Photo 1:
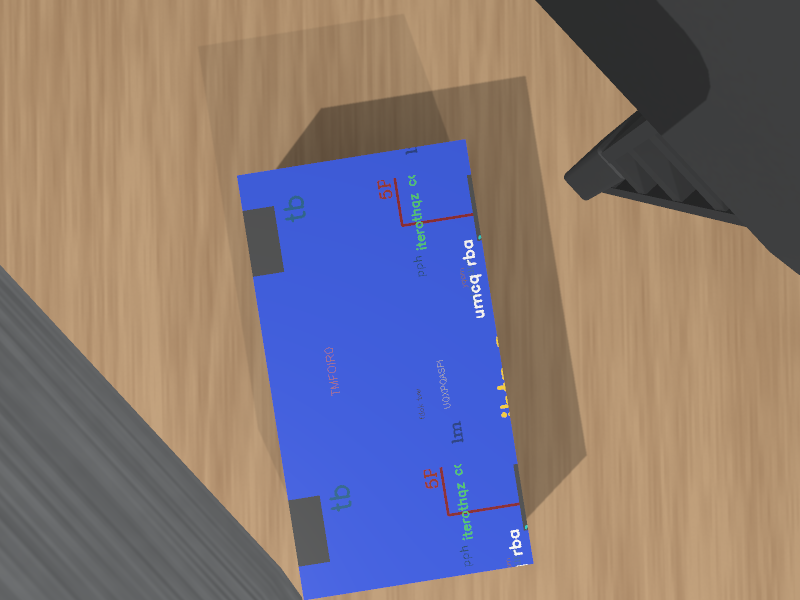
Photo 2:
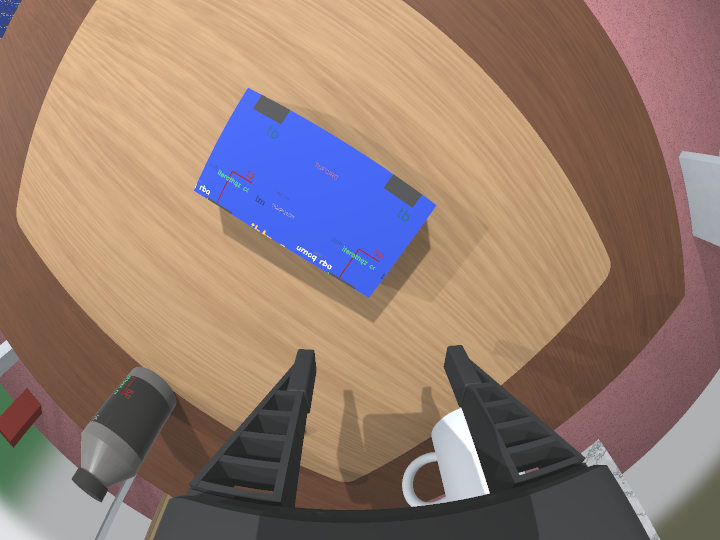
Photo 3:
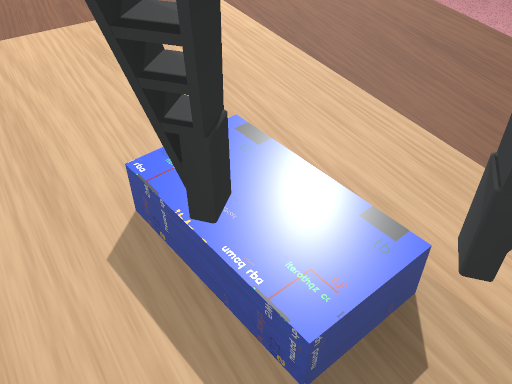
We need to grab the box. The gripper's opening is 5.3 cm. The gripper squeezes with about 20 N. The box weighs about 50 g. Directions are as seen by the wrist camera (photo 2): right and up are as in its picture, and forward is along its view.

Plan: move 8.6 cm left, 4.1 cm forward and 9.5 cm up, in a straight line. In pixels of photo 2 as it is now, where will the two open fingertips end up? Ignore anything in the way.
(192, 176) and (271, 167)

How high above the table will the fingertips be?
0.7 cm

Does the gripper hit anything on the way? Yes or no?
Yes

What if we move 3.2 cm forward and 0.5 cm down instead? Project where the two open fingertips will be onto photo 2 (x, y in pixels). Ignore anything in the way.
(325, 350) and (427, 347)

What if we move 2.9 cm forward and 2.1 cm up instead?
(324, 302) and (430, 300)

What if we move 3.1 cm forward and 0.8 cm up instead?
(324, 326) and (428, 324)

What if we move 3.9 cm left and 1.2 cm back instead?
(214, 362) and (349, 369)

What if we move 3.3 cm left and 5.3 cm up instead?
(236, 229) and (364, 225)

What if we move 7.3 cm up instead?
(314, 179) and (443, 181)

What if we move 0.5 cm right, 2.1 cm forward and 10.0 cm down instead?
(339, 500) and (427, 495)

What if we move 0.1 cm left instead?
(313, 360) and (443, 357)
